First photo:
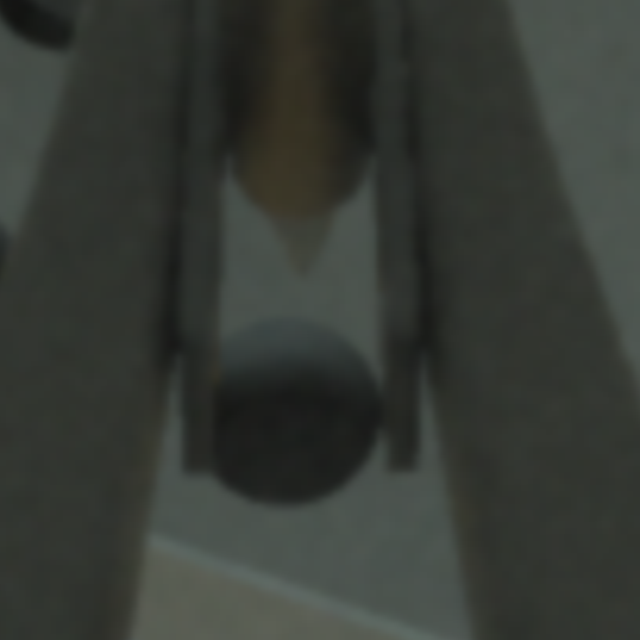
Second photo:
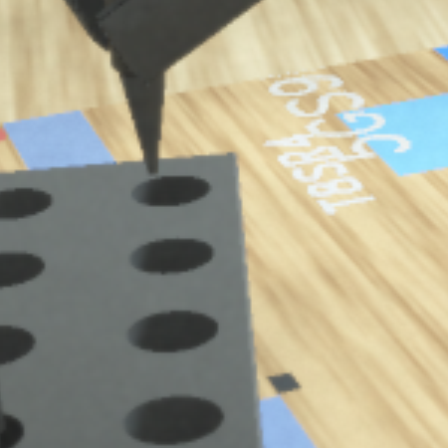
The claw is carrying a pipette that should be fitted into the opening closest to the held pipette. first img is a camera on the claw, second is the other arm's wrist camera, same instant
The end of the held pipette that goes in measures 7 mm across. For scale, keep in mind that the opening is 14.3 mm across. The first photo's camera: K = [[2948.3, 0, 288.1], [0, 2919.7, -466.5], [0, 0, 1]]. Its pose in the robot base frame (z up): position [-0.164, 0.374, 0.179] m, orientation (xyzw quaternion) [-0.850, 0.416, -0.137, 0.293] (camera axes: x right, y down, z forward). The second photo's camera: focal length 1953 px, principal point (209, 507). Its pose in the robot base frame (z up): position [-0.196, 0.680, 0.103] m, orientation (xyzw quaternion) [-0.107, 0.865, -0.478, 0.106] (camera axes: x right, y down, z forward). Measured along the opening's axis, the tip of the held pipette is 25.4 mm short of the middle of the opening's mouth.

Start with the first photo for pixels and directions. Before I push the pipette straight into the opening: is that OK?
Yes. It's lined up and straight, so guide it straight in.
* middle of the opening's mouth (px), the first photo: (284, 410)
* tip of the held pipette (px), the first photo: (302, 266)
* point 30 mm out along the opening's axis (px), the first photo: (278, 237)
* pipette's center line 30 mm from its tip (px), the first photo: (296, 52)
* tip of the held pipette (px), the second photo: (153, 173)
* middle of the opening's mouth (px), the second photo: (172, 331)
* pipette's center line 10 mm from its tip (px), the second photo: (146, 108)
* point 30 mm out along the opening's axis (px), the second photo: (153, 146)
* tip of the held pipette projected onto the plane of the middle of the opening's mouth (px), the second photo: (168, 327)
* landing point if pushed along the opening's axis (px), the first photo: (305, 409)
